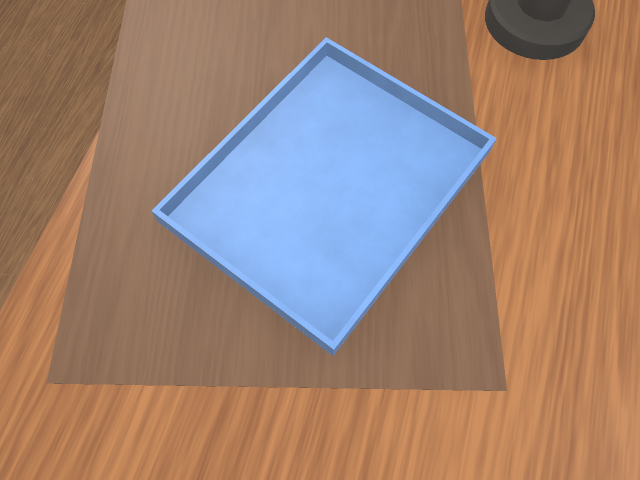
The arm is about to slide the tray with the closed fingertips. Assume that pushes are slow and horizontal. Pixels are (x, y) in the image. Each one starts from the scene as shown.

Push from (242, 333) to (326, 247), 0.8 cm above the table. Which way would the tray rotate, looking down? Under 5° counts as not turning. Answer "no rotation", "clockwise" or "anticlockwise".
anticlockwise

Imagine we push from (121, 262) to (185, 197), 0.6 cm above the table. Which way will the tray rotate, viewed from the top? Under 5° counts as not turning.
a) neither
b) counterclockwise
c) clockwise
c

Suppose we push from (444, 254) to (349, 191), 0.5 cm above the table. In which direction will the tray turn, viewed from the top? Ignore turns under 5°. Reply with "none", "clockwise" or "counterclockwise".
none
